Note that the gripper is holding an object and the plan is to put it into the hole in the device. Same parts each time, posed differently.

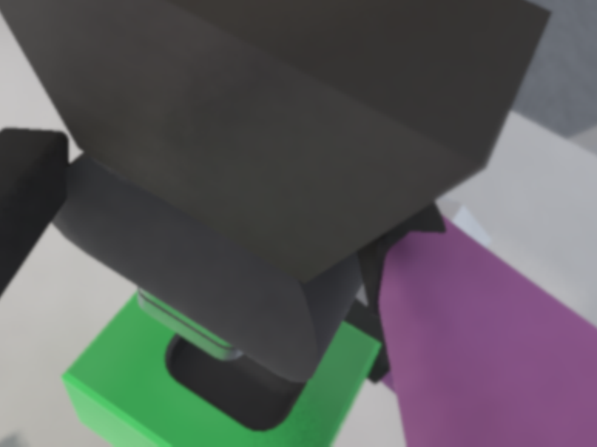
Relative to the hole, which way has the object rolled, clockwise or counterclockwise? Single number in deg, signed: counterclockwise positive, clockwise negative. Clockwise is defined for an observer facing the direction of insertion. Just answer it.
2

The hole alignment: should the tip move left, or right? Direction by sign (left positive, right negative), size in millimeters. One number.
-7
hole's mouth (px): (237,361)
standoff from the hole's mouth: 14 mm

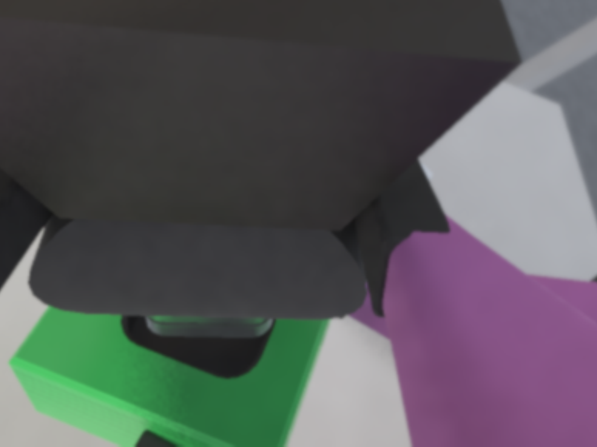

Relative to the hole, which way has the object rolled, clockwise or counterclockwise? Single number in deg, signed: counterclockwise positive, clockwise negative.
20

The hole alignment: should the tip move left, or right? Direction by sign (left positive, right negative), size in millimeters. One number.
2
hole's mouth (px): (200,315)
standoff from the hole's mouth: 3 mm

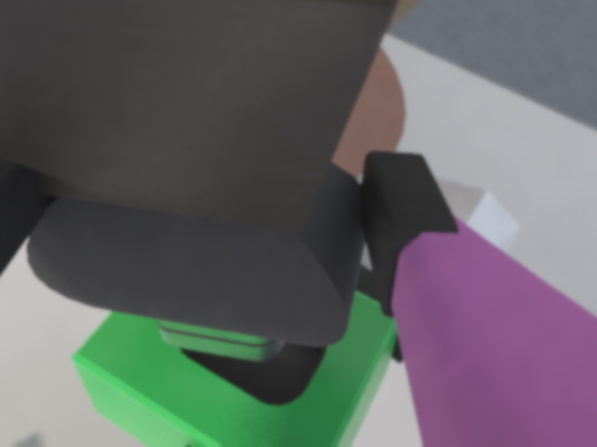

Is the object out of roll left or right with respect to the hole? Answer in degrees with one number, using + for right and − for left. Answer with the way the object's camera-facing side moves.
17

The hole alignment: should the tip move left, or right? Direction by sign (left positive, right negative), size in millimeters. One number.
-4
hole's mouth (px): (252,336)
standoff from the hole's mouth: 6 mm

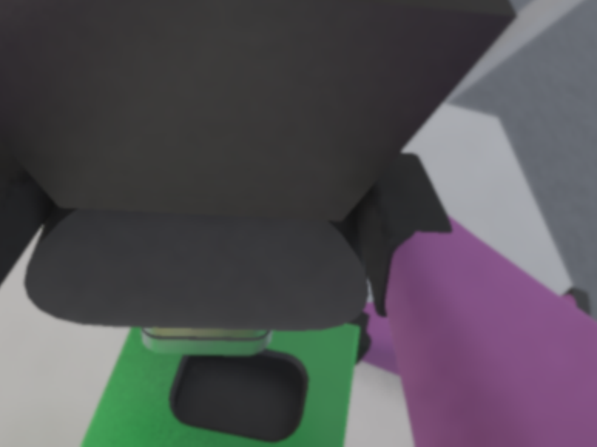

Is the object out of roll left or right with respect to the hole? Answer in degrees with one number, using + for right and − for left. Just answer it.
11

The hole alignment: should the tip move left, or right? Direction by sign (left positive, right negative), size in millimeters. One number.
-6
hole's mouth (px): (240,387)
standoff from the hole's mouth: 24 mm

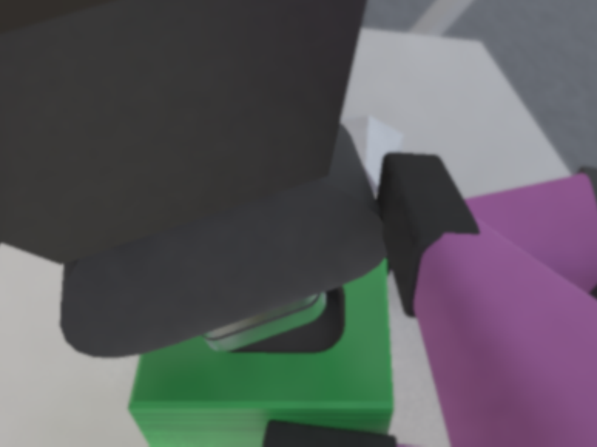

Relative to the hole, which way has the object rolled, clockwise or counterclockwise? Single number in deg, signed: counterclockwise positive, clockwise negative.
15

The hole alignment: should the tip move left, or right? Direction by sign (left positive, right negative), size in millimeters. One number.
-3
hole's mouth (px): (278,309)
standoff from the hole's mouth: 13 mm

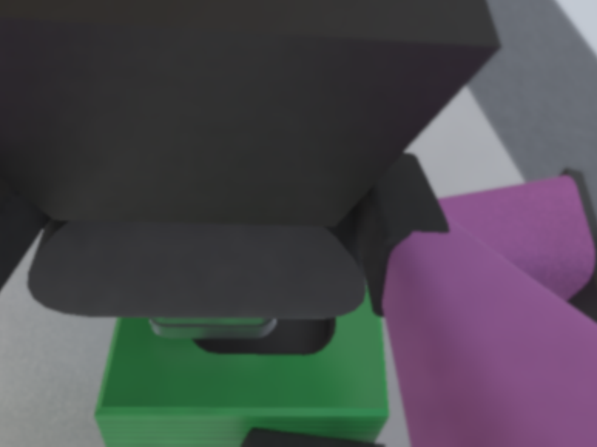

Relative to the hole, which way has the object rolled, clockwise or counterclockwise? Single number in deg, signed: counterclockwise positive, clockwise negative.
0

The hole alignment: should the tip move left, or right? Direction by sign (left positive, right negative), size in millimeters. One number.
-9
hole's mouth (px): (264,306)
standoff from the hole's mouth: 2 mm

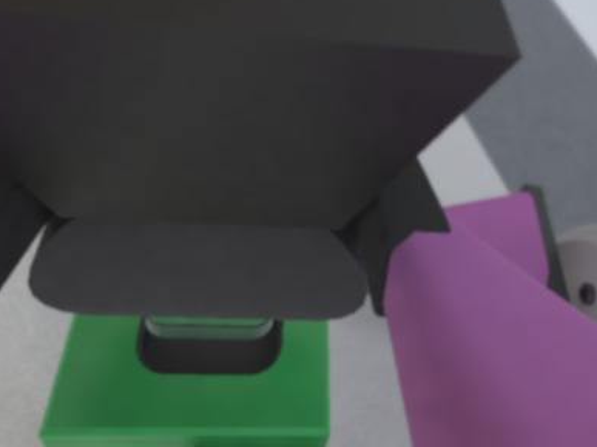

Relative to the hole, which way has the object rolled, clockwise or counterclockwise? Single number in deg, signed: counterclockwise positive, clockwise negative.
0

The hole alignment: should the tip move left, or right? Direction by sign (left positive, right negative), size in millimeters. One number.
0
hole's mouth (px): (212,326)
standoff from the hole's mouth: 9 mm

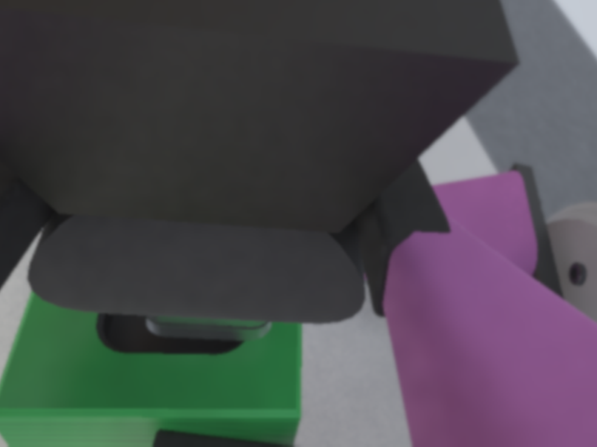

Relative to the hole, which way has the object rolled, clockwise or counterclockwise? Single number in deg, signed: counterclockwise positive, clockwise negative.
-2

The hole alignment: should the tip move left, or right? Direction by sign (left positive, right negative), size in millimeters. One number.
6
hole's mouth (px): (178,304)
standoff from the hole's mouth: 0 mm
